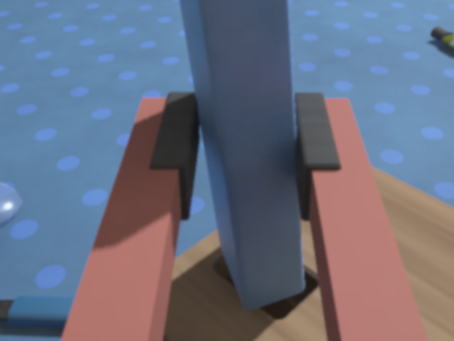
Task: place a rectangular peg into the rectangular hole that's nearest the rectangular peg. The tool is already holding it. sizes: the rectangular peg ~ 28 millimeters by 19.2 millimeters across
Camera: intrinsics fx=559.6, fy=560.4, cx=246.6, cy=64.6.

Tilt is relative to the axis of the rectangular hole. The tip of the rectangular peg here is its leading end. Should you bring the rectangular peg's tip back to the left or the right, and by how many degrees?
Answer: The left, 4°

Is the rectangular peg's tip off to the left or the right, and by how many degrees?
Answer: The right, 4°

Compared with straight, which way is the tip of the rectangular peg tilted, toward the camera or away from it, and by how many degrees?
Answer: Away from the camera, 4°

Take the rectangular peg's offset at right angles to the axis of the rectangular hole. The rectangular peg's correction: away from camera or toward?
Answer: Toward the camera.

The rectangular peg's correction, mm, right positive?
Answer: 2 mm

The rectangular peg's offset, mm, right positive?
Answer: -2 mm

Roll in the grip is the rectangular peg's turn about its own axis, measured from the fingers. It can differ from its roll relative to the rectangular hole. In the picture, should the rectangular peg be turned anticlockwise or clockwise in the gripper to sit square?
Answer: clockwise

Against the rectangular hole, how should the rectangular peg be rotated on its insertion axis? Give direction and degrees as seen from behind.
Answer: Anticlockwise 26°

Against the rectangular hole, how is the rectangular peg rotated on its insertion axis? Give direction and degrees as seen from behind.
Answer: Clockwise 26°
